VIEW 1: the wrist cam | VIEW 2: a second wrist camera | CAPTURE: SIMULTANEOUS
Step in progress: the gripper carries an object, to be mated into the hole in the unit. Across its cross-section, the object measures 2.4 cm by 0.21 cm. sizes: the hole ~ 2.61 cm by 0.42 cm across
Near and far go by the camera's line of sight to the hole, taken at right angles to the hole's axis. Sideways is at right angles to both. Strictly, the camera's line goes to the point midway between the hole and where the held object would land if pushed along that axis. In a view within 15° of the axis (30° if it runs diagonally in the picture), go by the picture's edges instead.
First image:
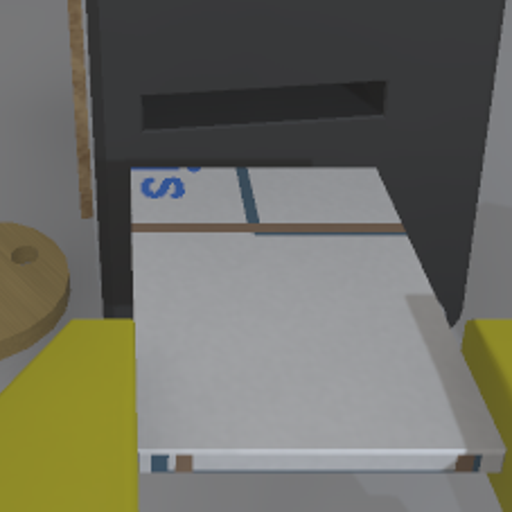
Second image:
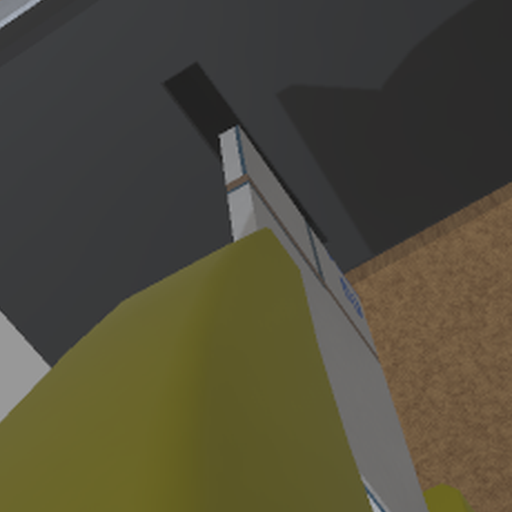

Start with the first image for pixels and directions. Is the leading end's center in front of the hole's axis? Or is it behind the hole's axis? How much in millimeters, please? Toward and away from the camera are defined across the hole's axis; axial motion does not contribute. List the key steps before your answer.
The first image: leading end at x=252, y=175, hole at x=264, y=106
The second image: leading end at x=291, y=217, hole at x=248, y=165
Let g be the gap along the axis, d the offset away from the first image's camera, and s the offset to the right in the first image
s ≈ -3.7 mm
In the first image it looks 5.7 mm out along the axis: 0.54 g + 0.84 d + 0.03 s = 5.7
In the second image it looks 5.6 mm out along the axis: 0.48 g - 0.63 d - 0.62 s = 5.6
Solving: g = 8.7 mm, d = 1.4 mm
=> behind, 1.4 mm
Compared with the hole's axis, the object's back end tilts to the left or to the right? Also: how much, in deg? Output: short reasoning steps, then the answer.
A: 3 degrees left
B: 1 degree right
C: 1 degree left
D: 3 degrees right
Leading end at x=252, y=175
30 mm back along its center line: x=314, y=437
If it were straight, that would be at x=342, y=436
The difference has a component of 26.4 px to the left
At about 14.87 px/mm, that's 26.4 / 14.87 = 1.8 mm
Its back end leans asin(1.8 / 30) = 3° that way, so its leading end points to the right
=> A
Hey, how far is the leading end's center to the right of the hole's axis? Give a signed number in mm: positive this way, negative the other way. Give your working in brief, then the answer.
Leading end at x=252, y=175, hole at x=264, y=106
Gap along the axis ≈ 8.7 mm
Pushed straight in, it lands at x=236, y=128
Its miss has a component of 34.4 px to the left
Scale that way ≈ 9.35 px/mm
Offset = 34.4 / 9.35 = 3.7 mm
=> -3.7
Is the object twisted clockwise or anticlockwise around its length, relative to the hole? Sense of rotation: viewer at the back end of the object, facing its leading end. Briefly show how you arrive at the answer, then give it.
Across its leading end, its midline runs from x=130, y=175 to x=374, y=175
Matched to the hole, that would run from x=130, y=179 to x=374, y=171
So it's rolled about 2° clockwise
=> clockwise
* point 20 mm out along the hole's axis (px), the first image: x=314, y=226
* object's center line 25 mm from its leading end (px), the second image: x=340, y=416
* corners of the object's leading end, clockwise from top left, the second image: x=219, y=134, x=238, y=123, x=358, y=295, x=340, y=304
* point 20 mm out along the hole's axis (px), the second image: x=263, y=275
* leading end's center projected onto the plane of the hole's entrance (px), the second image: x=282, y=175
